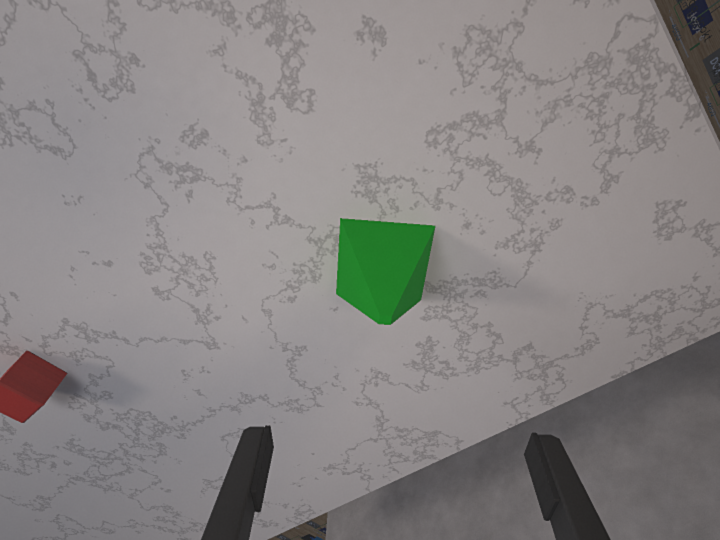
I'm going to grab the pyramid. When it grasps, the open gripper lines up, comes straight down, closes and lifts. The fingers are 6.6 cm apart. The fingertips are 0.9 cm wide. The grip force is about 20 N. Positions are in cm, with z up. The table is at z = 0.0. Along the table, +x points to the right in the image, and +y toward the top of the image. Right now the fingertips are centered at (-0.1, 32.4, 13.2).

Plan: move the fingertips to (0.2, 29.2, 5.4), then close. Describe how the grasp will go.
The fingers miss it, and close on air.

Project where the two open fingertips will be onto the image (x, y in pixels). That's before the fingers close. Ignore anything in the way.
(319, 327) and (468, 330)
